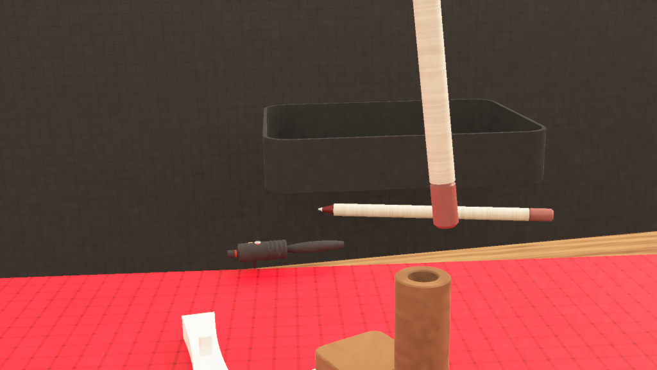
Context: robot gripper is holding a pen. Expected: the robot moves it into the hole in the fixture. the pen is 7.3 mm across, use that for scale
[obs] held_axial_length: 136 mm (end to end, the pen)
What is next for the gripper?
Swing the pen's tail end 6 degrees right, pivoting on its bottom. Shift the pen 6.4 mm left and 9.8 mm closer to the camera. Then guide it straight in.
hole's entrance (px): (422, 275)
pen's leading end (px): (446, 225)
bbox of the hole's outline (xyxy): [407, 270, 438, 281]
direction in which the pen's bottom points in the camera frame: [0.12, 0.96, 0.25]
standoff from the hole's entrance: 12.0 mm
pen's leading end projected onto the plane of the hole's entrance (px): (445, 264)
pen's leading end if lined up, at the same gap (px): (423, 236)
